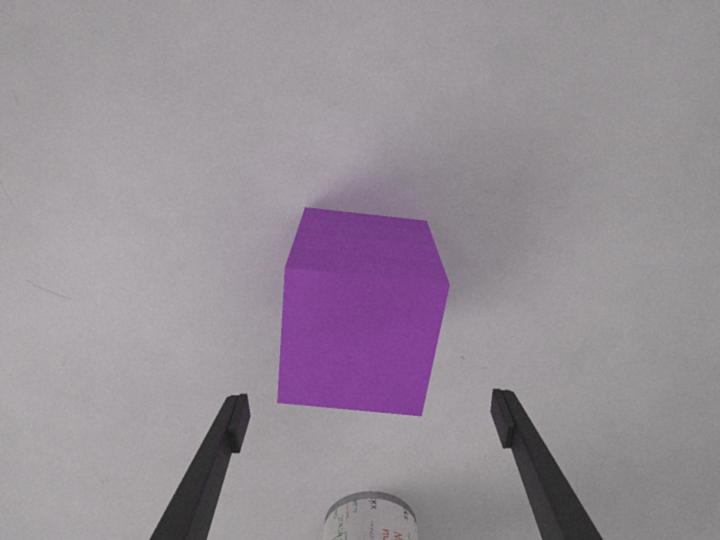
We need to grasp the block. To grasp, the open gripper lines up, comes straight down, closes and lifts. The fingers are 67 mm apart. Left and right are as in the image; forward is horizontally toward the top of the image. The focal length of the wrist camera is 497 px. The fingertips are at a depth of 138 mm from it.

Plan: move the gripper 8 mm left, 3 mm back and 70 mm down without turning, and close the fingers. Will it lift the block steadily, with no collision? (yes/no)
yes

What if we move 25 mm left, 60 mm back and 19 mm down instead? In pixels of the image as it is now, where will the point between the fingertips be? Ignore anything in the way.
(298, 497)

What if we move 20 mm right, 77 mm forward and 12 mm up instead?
(480, 121)

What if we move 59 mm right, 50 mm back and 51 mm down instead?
(509, 416)

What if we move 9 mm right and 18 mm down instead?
(398, 364)
